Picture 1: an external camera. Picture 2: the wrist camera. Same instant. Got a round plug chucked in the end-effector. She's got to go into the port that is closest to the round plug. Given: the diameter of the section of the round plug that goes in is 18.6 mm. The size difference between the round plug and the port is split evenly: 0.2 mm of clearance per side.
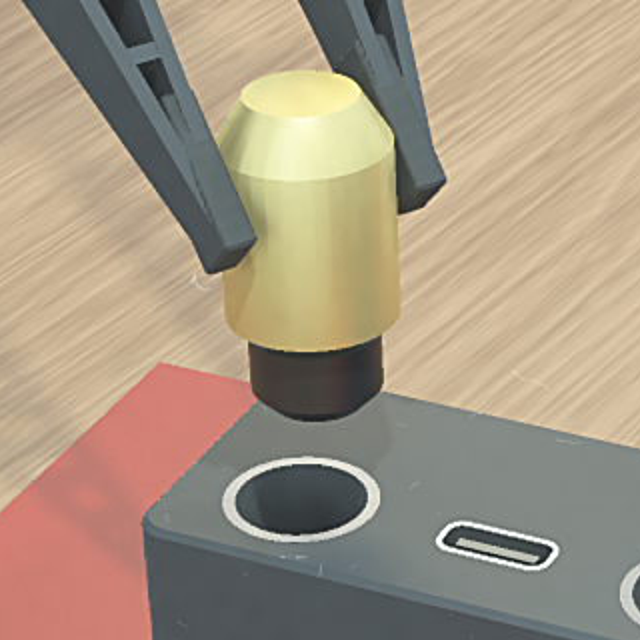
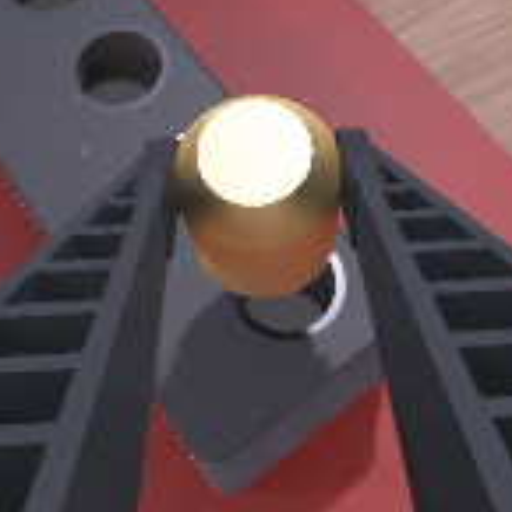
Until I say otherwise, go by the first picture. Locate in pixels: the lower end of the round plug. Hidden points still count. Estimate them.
(318, 399)
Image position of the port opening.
(301, 499)
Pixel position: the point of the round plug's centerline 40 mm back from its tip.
(303, 136)
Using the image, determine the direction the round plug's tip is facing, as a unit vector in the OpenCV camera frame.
[0.00, 0.85, 0.53]
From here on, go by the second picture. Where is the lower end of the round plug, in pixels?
(268, 252)
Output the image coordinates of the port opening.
(287, 283)
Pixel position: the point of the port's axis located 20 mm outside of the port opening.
(285, 248)
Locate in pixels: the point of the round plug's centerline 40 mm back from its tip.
(256, 168)
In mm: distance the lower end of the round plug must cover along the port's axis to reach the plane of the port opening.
15.9 mm
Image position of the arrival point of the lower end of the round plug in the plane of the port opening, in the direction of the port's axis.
(270, 279)
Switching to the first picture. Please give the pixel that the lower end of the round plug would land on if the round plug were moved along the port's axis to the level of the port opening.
(323, 495)
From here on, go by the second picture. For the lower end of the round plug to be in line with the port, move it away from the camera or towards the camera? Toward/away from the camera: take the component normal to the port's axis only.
Towards
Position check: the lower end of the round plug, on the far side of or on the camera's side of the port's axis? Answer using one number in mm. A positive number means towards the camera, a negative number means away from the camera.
-0.9
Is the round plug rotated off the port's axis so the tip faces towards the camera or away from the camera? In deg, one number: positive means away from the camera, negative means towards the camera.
2.0
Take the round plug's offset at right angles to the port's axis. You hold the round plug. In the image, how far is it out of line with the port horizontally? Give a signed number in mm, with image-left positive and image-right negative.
+3.1 mm
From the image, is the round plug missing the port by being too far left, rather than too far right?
Yes
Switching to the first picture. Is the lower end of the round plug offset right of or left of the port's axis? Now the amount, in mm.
Right, 3.2 mm
